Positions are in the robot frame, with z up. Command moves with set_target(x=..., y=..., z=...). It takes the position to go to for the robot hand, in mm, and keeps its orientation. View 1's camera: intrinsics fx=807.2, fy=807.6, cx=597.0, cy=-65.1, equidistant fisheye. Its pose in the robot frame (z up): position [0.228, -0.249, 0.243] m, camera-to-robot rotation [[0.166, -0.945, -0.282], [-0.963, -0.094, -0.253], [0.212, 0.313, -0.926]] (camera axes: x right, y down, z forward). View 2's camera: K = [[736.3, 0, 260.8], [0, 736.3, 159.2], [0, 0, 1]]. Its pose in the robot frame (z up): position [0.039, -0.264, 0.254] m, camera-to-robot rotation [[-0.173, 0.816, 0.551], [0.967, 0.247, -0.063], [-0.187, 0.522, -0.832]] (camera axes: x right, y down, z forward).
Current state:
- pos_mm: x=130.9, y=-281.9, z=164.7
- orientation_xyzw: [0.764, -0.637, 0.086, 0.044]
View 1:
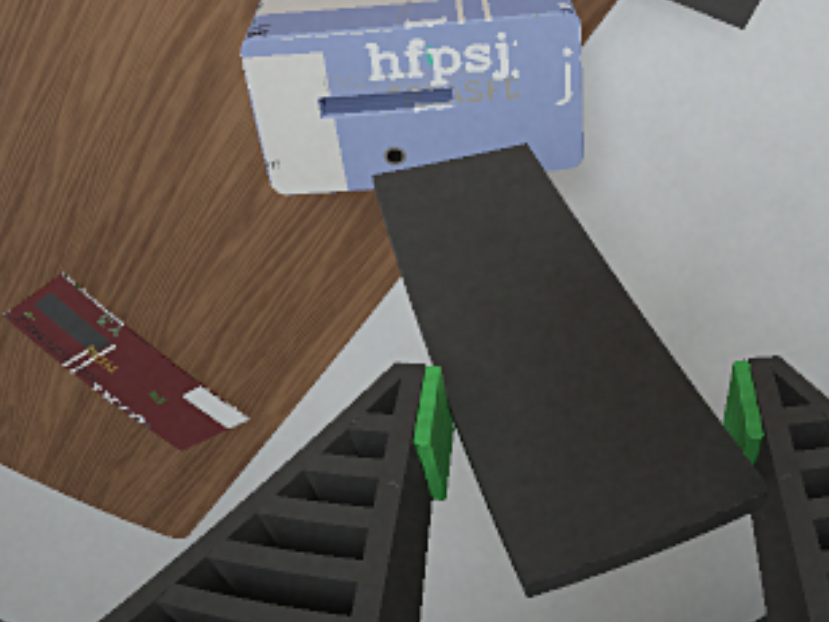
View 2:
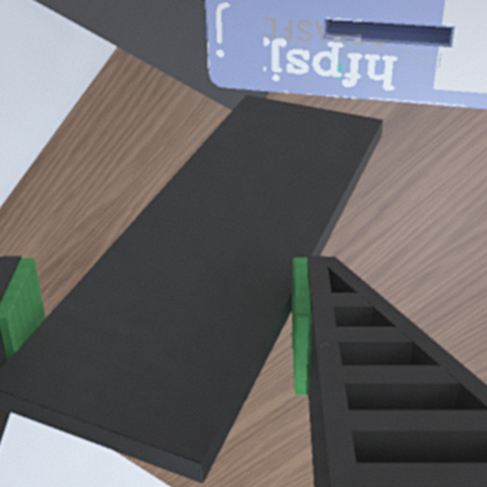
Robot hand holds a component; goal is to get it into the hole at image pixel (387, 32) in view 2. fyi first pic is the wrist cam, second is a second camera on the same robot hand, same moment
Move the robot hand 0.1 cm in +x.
set_target(x=131.9, y=-281.9, z=164.7)
